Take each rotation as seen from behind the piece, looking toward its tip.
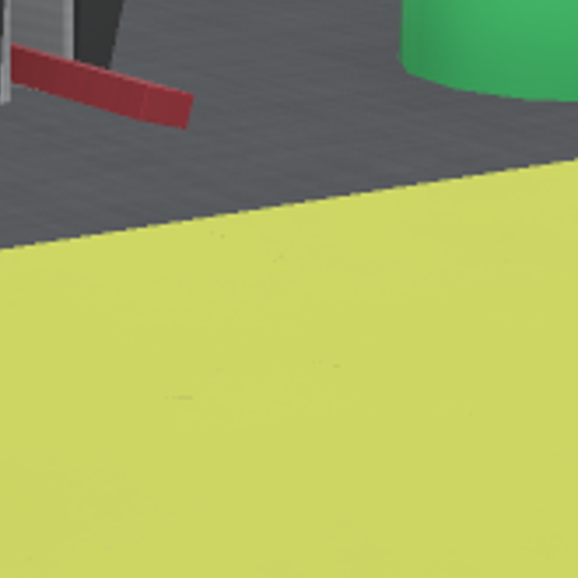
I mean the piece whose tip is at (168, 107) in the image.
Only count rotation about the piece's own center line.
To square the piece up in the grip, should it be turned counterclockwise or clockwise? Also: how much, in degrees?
Clockwise, 14.5 degrees
